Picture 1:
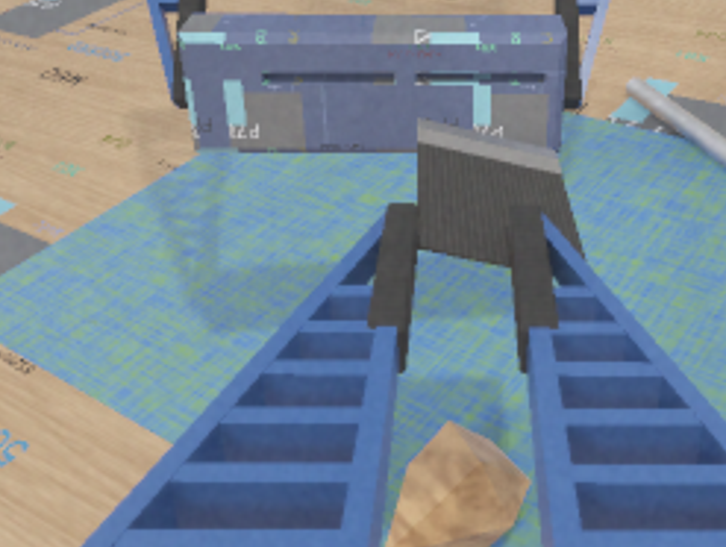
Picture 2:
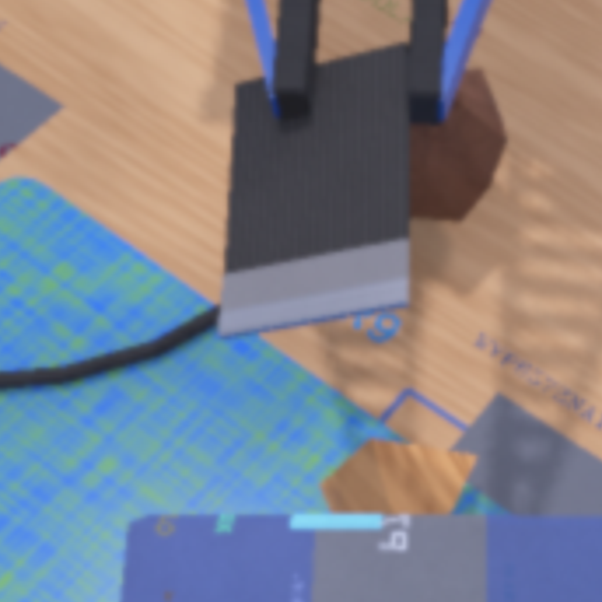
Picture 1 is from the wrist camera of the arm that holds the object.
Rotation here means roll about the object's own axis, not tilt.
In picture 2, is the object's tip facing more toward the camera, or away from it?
Toward
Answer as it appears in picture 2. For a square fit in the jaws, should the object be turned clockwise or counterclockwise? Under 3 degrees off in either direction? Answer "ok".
Clockwise
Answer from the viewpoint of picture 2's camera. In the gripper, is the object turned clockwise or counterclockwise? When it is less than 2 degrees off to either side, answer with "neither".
Counterclockwise
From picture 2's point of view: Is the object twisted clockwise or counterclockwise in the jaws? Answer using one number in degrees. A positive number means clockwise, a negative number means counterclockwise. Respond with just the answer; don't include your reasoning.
-15
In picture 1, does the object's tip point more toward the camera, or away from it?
Away
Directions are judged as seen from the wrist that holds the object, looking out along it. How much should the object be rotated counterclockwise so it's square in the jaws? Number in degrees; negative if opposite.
15
